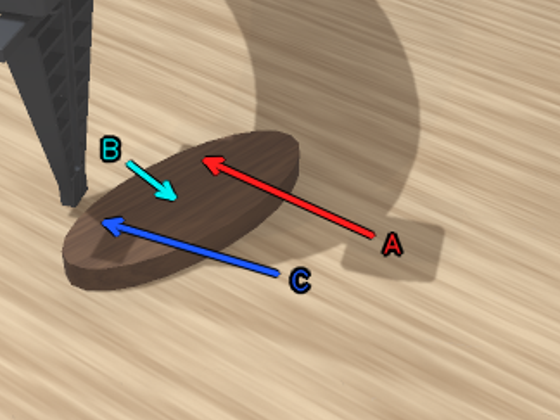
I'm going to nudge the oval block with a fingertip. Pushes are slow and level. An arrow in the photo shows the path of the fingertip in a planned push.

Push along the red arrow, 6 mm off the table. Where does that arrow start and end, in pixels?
From (371, 235) to (206, 160)

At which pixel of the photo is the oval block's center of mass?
(188, 205)

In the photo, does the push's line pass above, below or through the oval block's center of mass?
Above it

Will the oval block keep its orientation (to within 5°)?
No.
